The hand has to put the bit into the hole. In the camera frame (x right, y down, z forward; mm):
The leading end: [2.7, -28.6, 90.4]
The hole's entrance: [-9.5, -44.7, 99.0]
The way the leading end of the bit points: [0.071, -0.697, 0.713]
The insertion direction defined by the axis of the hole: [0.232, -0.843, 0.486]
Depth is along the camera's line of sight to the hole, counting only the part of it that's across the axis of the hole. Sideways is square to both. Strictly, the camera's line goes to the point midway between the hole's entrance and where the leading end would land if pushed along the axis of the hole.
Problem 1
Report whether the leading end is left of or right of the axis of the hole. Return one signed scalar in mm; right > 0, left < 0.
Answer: +15
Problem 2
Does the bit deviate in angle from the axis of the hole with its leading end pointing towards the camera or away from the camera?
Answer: away
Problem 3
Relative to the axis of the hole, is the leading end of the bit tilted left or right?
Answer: left
